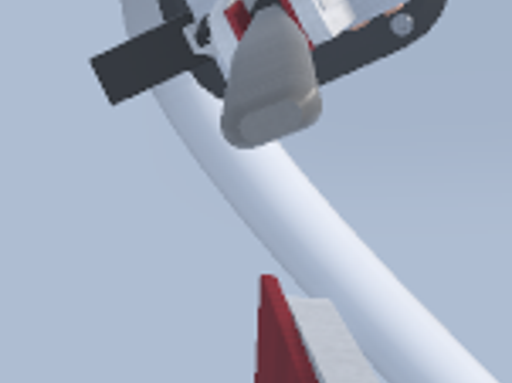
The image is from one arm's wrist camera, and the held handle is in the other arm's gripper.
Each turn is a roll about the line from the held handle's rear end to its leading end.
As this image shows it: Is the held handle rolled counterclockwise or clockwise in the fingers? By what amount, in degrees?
Clockwise, 4°
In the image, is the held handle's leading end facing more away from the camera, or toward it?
Toward
